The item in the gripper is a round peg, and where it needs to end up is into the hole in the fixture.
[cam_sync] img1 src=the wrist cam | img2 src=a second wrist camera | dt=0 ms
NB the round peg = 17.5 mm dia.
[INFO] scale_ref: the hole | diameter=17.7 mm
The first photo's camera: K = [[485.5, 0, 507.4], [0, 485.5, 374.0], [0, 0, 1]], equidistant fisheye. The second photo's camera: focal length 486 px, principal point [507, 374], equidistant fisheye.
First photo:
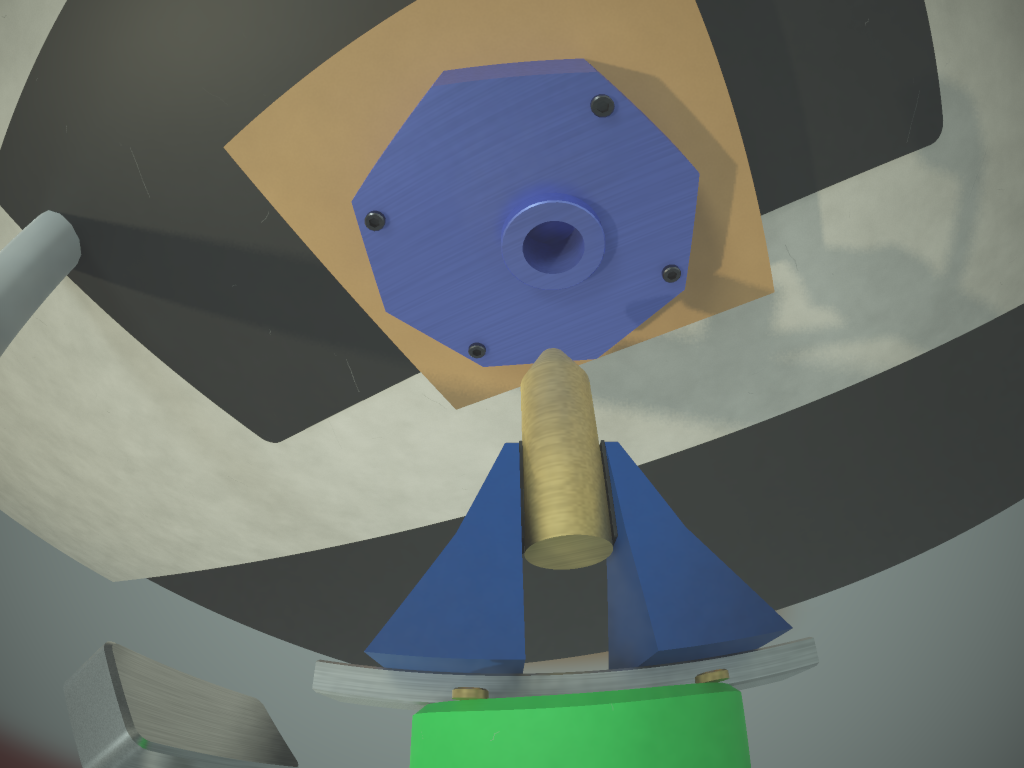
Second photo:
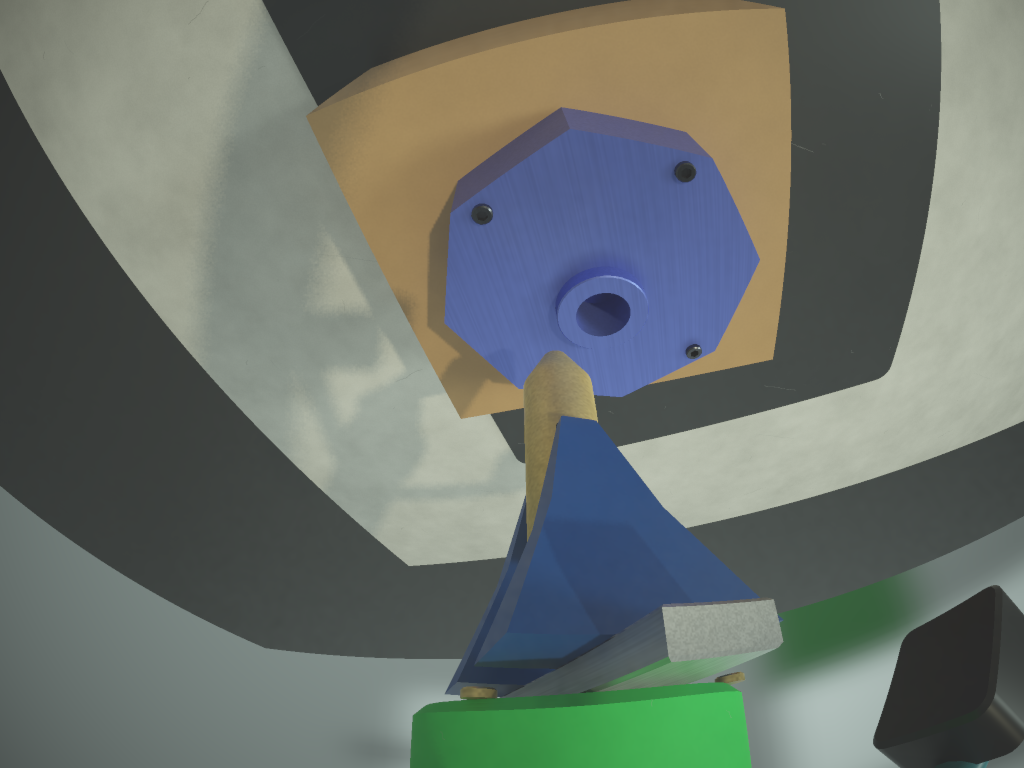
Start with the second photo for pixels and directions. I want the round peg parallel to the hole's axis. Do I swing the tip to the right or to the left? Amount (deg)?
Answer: 0°
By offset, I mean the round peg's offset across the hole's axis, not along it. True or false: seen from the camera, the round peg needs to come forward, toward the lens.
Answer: False
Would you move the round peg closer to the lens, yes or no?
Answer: No
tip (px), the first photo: [552, 357]
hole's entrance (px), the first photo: [553, 248]
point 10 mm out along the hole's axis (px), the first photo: [556, 267]
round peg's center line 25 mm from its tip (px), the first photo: [559, 431]
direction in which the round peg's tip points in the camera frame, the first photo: [0.00, -0.71, 0.70]
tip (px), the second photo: [554, 359]
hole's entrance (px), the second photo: [603, 315]
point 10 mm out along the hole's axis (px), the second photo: [608, 336]
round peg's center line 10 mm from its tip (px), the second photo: [557, 386]
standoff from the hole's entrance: 25.6 mm
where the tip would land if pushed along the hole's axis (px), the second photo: [548, 301]
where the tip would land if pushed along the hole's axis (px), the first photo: [546, 299]
